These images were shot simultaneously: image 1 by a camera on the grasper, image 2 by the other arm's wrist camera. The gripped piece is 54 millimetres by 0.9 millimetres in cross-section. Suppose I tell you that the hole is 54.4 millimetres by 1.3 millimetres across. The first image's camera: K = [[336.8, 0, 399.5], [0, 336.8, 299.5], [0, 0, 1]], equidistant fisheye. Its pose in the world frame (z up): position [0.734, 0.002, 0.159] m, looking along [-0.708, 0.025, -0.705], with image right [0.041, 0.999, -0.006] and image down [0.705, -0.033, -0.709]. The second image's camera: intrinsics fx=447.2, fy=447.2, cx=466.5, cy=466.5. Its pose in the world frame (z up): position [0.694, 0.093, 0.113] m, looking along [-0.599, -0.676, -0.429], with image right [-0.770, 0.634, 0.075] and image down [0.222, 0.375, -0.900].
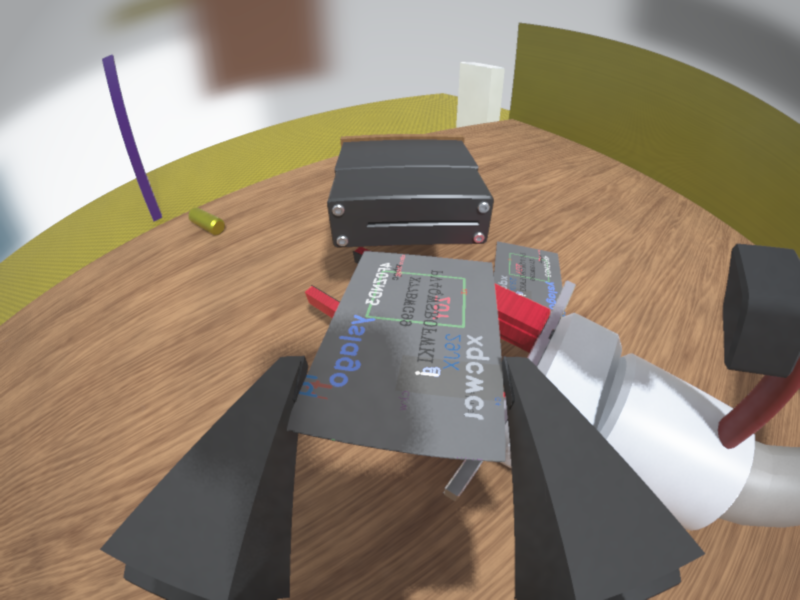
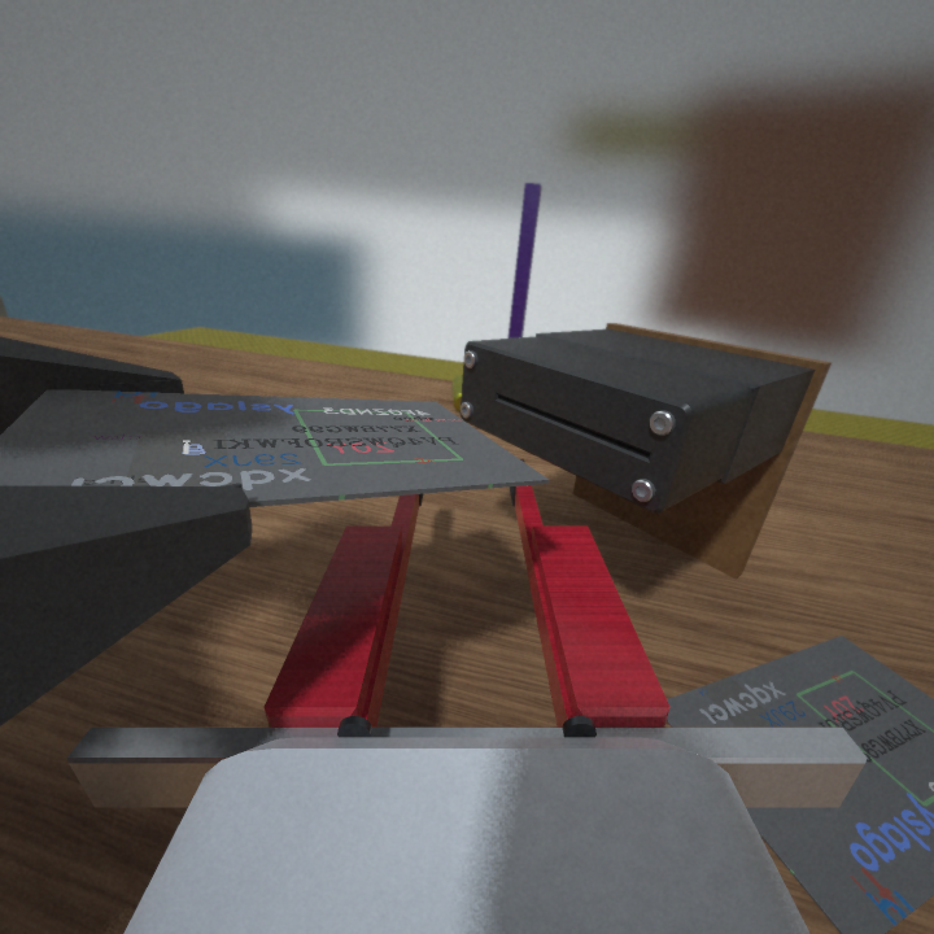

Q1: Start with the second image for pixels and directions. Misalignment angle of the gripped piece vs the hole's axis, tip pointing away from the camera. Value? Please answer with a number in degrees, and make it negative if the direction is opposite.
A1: -7
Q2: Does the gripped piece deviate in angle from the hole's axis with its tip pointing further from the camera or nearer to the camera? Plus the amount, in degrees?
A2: nearer, 7°
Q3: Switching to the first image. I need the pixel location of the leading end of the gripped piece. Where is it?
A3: [427, 257]
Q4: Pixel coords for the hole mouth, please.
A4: [423, 223]
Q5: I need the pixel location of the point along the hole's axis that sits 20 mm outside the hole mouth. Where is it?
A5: [428, 246]
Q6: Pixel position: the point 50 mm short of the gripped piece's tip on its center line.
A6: [411, 342]
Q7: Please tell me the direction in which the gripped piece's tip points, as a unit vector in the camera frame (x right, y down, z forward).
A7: [0.16, -0.62, 0.77]
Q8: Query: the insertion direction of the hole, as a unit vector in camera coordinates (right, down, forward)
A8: [-0.04, -0.70, 0.71]
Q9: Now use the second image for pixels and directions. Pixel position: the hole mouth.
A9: [561, 422]
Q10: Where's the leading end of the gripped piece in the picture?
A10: [482, 434]
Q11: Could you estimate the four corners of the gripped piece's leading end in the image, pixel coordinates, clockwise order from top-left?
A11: [438, 403], [545, 476], [544, 480], [438, 406]
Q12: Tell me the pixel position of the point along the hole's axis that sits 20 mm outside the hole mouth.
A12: [511, 435]
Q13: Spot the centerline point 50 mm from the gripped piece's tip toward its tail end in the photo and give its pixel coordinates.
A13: [259, 436]
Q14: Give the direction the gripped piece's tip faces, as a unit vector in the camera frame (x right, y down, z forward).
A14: [0.87, -0.04, 0.50]
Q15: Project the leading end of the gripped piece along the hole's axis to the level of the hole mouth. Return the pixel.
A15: [558, 416]
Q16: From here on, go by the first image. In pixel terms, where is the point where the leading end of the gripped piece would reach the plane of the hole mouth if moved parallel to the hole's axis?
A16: [421, 220]
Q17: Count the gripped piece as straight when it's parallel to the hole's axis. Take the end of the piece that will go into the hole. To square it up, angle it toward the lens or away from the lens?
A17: Toward the lens
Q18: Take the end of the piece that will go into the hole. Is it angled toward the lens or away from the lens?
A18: Away from the lens
